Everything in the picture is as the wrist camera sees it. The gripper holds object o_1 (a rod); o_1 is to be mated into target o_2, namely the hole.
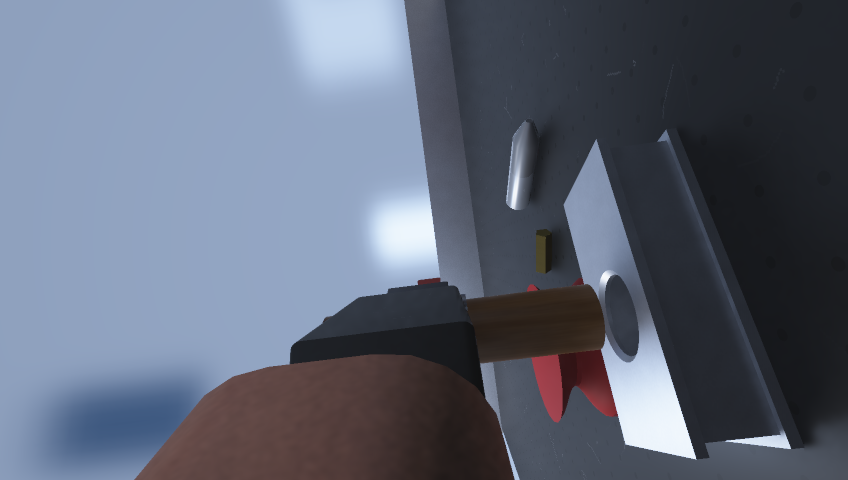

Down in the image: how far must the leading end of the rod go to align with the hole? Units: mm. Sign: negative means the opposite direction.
0.7
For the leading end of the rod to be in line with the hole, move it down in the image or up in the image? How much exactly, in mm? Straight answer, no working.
0.7 mm down
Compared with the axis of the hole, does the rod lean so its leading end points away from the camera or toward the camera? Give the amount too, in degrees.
0°
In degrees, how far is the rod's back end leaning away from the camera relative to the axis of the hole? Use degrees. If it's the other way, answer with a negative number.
0
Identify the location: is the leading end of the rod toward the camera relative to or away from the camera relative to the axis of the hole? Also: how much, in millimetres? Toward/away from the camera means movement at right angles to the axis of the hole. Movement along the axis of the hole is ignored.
1.2 mm away
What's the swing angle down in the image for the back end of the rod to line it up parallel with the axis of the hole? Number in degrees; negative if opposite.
0
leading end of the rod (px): (592, 316)
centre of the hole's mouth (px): (616, 315)
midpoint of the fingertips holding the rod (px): (423, 327)
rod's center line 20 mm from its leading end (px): (539, 322)
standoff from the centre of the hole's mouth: 8.7 mm
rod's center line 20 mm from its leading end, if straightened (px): (539, 322)
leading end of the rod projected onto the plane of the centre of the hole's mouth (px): (615, 313)
